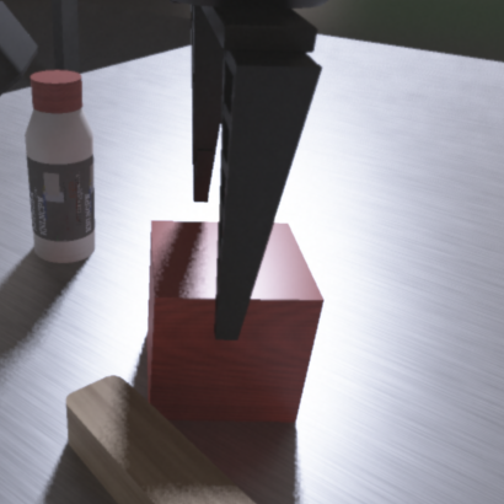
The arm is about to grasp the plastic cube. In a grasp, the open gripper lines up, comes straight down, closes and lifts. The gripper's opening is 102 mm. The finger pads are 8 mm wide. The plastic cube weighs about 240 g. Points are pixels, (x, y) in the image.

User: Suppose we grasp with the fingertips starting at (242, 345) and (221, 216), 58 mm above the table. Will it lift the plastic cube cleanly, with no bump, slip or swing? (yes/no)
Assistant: yes
